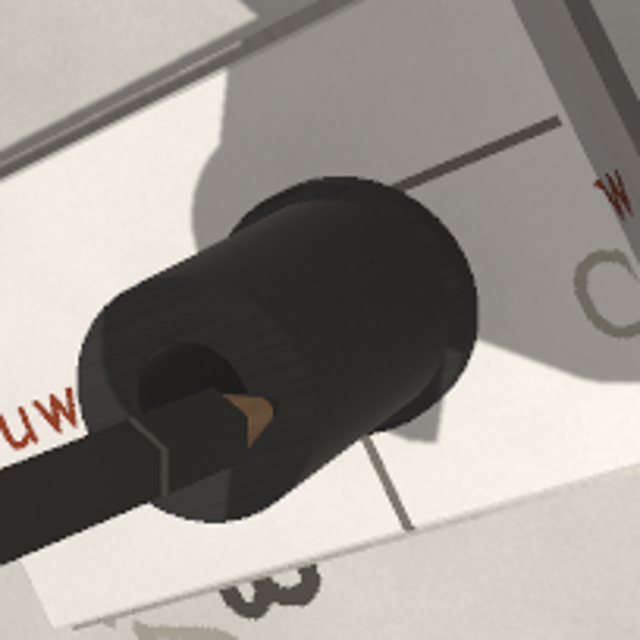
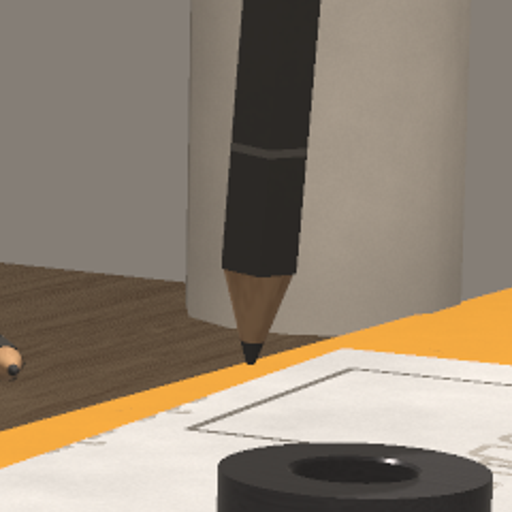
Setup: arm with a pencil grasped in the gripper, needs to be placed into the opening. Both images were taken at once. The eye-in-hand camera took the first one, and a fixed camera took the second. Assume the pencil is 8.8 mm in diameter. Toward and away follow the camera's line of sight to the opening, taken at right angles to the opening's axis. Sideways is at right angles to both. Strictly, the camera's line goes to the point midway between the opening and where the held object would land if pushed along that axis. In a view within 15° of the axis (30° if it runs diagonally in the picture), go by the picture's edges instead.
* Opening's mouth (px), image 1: (190, 401)
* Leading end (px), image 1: (276, 404)
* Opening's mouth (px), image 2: (355, 469)
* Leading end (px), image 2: (250, 363)
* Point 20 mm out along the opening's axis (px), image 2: (361, 272)
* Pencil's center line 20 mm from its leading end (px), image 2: (266, 176)
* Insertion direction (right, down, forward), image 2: [-0.02, 0.99, 0.16]
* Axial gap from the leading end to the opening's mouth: 9 mm
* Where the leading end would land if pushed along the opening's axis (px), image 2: (248, 447)
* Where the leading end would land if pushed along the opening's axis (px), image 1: (313, 379)
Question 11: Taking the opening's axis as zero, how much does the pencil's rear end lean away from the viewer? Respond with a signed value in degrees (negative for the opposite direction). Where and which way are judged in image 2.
-9
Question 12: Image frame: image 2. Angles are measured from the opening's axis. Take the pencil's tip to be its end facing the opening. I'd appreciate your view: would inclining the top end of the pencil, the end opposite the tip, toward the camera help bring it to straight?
No
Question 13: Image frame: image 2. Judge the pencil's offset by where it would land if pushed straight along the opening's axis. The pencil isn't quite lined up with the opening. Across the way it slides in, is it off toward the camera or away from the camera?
away
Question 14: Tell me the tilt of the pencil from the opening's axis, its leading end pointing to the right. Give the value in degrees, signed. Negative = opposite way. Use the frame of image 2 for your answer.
-3
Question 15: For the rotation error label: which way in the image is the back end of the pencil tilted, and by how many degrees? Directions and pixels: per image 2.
Right, 3°
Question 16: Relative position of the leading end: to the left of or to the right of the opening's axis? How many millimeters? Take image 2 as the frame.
11 mm left
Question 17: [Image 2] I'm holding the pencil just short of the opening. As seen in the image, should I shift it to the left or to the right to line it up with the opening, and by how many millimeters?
To the right, 11 mm
